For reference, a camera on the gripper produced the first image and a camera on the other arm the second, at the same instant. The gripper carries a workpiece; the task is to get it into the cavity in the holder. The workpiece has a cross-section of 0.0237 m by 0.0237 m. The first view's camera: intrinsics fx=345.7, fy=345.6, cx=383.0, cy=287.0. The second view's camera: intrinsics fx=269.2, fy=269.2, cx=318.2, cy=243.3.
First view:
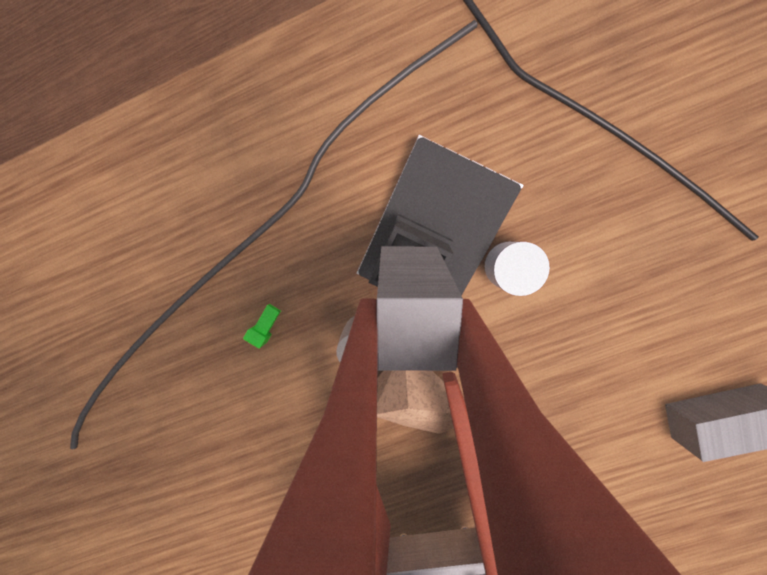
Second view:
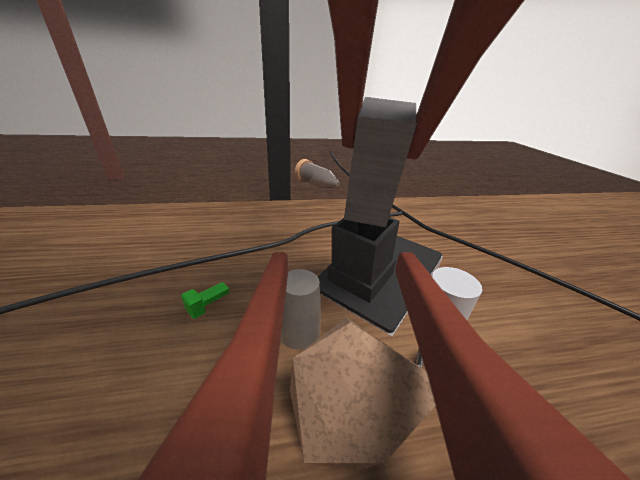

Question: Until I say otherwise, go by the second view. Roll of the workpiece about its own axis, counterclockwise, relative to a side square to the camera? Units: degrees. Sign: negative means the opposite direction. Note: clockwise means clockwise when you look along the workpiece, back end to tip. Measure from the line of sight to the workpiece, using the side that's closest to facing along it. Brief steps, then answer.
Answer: Across its tip, its midline runs from (347, 207) to (387, 214)
Square to the camera, that would run from (347, 206) to (387, 214)
So it's rolled about 1° counterclockwise
=> 1
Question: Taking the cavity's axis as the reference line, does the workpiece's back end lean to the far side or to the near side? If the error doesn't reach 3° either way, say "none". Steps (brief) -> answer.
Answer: If it were straight, the workpiece would be seen about 58° from end-on
It's seen about 52° from end-on
Its back end leans 58 - 52 = 6° to the near side, so its tip points to the far side
=> Near side
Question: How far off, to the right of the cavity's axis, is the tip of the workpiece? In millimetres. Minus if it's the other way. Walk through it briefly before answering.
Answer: Tip at (366, 210), cavity at (366, 223)
Gap along the axis ≈ 9.0 mm
Pushed straight in, it lands at (365, 223)
Its miss has a component of 0.4 px left
Scale that way ≈ 1.66 px/mm
Offset = 0.4 / 1.66 = 0.2 mm
=> -0.2
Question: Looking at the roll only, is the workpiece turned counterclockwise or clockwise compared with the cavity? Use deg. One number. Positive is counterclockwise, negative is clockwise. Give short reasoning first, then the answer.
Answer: Across its tip, its midline runs from (347, 207) to (387, 214)
Matched to the cavity, that would run from (350, 202) to (384, 219)
So it's rolled about 25° counterclockwise
=> 25
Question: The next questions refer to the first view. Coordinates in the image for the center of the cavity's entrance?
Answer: (409, 268)
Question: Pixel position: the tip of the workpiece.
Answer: (408, 272)
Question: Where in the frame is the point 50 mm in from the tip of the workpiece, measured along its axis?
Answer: (416, 325)
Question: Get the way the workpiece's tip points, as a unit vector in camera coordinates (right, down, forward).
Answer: [0.02, -0.36, 0.93]
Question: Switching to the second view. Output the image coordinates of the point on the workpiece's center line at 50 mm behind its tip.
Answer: (385, 125)
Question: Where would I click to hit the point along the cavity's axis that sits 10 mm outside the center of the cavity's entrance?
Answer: (367, 209)
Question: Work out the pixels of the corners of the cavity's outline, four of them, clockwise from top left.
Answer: (337, 226), (359, 208), (394, 220), (374, 241)
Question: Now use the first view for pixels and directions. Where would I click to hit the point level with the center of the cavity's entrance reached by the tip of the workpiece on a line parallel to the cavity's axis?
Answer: (409, 268)
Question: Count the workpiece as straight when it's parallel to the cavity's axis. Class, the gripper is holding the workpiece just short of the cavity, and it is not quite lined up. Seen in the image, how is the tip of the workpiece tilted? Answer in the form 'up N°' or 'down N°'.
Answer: up 6°
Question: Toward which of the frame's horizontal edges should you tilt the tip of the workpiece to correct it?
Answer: Toward the bottom edge
